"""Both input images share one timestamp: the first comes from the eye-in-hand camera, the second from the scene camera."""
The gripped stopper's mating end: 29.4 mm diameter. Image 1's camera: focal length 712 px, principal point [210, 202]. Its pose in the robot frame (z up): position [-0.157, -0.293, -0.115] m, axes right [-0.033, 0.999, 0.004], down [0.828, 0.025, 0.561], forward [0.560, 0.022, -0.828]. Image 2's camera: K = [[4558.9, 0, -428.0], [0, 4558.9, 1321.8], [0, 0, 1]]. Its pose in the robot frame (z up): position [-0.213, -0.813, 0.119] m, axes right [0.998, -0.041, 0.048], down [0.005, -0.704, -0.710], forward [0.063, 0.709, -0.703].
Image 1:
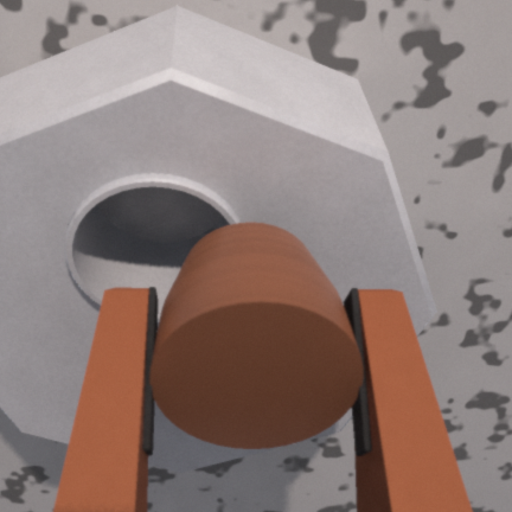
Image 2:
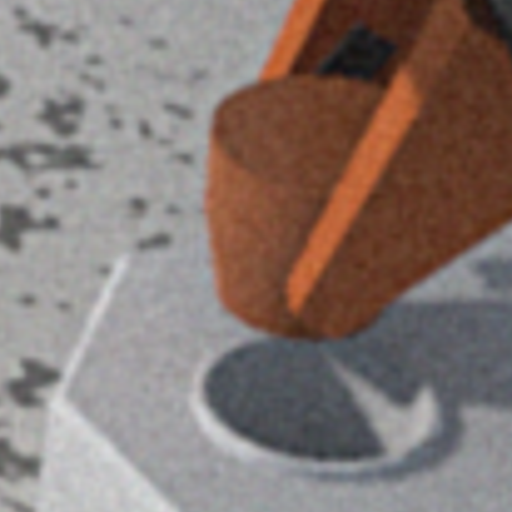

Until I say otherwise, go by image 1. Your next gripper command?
Shift the gripped stopper 16.4 mm left. Then push it straight in.
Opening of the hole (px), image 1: [156, 256]
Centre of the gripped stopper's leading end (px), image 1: [248, 275]
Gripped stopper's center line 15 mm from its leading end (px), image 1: [253, 337]
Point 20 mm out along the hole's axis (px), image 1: [148, 336]
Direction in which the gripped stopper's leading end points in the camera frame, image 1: [0.00, -0.56, 0.83]
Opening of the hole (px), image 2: [317, 398]
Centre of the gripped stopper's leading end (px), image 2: [299, 295]
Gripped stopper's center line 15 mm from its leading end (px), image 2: [317, 197]
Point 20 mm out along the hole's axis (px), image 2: [342, 267]
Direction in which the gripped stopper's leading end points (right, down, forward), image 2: [-0.05, 0.71, 0.70]
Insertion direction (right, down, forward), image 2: [-0.05, 0.71, 0.70]
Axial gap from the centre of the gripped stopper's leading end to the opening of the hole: 5.5 mm
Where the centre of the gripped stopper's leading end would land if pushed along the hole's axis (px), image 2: [293, 330]
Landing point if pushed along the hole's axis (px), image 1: [247, 255]
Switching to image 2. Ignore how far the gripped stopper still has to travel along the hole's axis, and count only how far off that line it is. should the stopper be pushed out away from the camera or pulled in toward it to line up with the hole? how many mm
pulled in toward the camera, 15.7 mm
